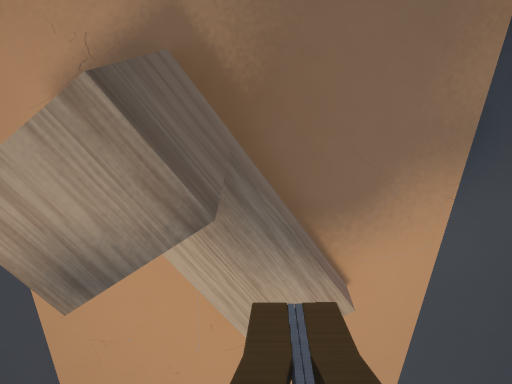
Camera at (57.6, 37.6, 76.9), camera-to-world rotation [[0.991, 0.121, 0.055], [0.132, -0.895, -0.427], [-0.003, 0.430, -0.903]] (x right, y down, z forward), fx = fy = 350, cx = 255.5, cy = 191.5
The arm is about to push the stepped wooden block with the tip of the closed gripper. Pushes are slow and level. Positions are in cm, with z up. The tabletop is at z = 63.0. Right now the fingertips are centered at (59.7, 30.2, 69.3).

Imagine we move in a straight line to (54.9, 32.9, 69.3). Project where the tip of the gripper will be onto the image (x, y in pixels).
(122, 213)

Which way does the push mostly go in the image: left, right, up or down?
left

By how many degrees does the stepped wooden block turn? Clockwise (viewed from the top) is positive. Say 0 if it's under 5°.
-6

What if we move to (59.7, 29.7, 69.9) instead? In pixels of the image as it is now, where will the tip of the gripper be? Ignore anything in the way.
(292, 346)
